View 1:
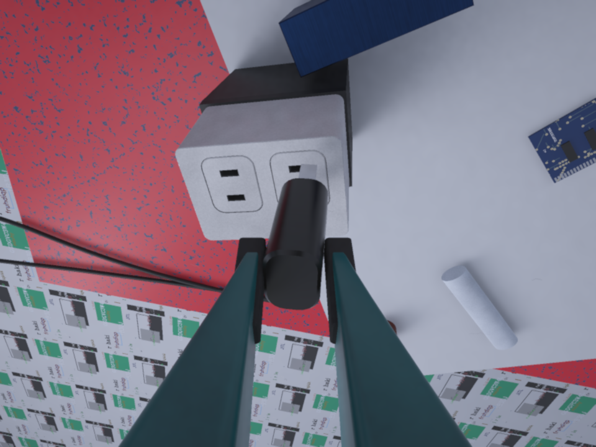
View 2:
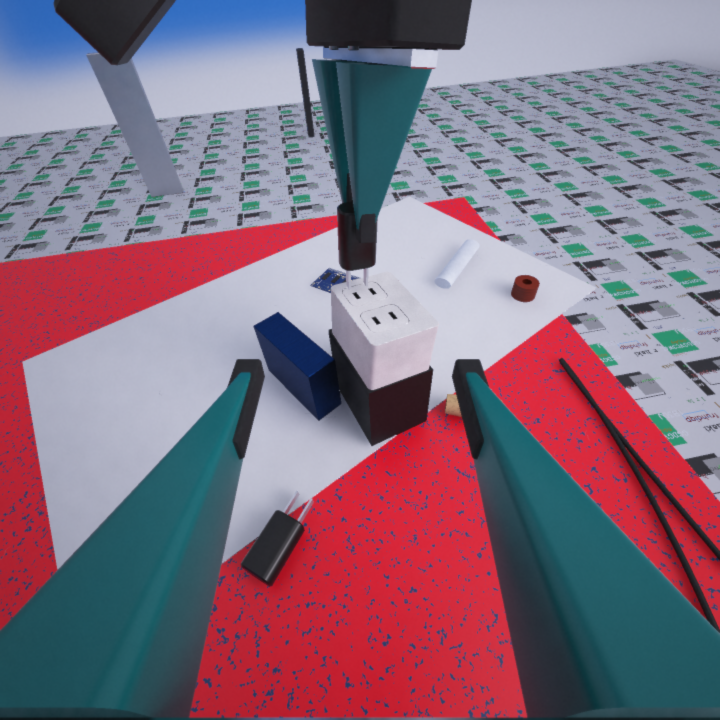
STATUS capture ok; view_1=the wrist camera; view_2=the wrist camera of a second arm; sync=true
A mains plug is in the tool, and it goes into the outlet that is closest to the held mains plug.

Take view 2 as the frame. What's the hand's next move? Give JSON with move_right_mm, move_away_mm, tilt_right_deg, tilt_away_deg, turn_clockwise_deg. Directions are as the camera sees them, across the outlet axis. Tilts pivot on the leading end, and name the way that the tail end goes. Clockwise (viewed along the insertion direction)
{"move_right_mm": 5.5, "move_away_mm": -2.1, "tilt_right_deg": 1, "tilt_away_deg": 1, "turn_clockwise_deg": -8}

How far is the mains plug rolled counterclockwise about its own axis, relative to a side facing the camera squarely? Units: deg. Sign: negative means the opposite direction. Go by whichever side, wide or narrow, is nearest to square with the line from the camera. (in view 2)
+18
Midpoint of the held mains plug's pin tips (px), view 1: (308, 179)
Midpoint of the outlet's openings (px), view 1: (300, 181)
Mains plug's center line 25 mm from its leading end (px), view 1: (302, 215)
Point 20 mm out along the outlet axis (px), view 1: (295, 209)
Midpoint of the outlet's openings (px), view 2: (364, 293)
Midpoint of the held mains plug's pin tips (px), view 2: (357, 285)
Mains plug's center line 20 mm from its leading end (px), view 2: (357, 261)
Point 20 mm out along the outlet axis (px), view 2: (365, 269)
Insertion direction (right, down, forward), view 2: [-0.02, 0.72, 0.70]
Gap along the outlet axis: 4.8 mm
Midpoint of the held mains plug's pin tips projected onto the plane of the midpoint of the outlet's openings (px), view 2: (357, 291)
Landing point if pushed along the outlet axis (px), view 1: (309, 173)
